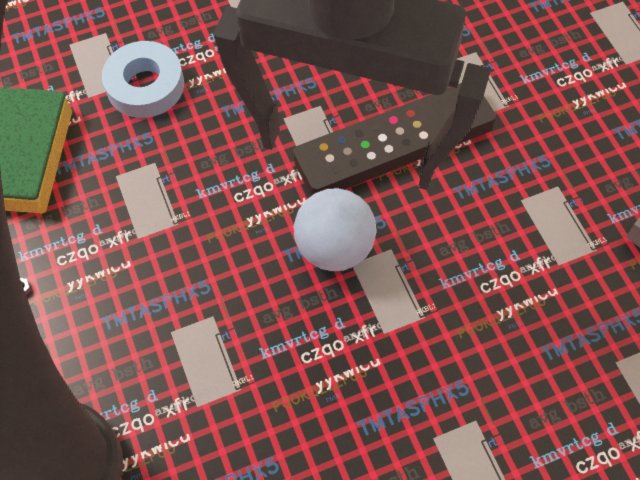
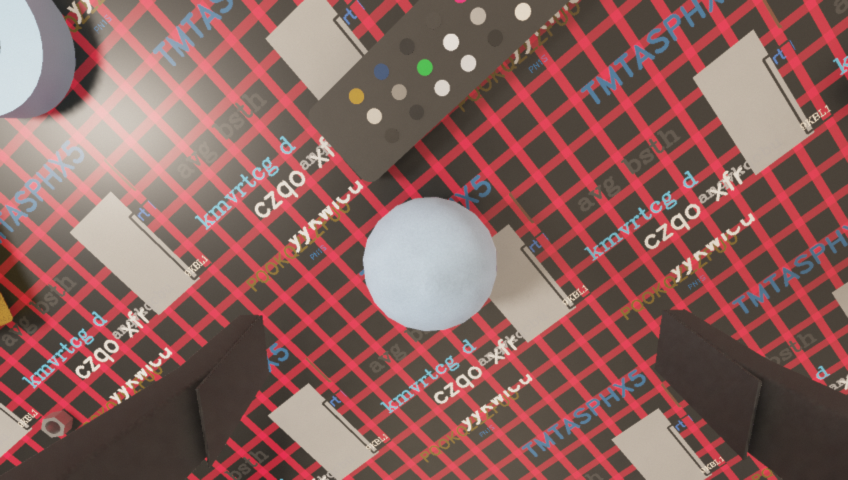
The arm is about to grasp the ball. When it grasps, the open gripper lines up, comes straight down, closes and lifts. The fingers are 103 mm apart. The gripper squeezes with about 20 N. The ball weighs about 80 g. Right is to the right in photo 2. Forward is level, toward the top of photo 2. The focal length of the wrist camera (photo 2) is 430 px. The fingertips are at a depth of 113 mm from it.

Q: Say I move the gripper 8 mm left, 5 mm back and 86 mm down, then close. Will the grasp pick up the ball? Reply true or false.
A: true

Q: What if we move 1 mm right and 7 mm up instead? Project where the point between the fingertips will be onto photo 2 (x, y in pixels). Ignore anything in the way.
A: (468, 355)

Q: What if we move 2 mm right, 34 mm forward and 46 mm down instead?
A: (459, 190)

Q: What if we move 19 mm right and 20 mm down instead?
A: (517, 311)

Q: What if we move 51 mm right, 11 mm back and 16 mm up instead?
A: (687, 418)

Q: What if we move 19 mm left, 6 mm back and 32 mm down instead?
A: (397, 313)

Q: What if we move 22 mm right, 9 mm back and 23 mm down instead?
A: (523, 334)
